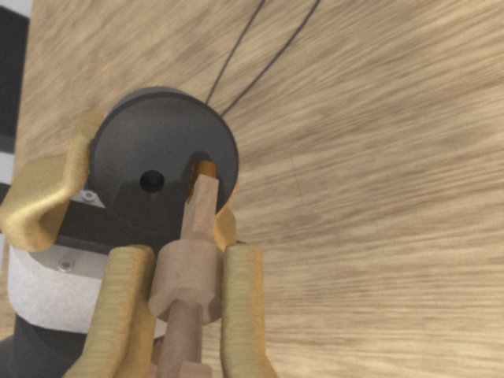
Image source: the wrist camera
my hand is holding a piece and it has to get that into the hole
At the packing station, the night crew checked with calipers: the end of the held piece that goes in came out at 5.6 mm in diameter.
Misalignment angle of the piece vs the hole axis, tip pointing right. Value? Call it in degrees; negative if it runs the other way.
+19.7

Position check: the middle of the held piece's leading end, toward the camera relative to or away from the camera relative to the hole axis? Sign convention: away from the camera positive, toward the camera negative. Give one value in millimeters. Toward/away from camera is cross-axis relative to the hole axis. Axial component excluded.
-1.0

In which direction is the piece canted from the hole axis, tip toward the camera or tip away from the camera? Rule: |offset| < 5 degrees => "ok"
toward

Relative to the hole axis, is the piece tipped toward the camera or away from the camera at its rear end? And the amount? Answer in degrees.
22.4 degrees away

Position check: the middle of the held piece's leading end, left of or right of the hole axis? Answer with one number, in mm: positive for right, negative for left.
+12.5

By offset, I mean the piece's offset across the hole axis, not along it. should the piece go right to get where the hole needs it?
no

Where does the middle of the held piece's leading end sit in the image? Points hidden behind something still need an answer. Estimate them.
[204, 169]

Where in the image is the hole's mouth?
[152, 181]

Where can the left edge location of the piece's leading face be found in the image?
[192, 170]

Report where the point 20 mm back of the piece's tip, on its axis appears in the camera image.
[196, 236]

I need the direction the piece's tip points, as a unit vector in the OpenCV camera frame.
[-0.01, -0.69, 0.73]

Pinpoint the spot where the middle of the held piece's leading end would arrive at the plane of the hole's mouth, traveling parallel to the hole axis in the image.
[199, 162]
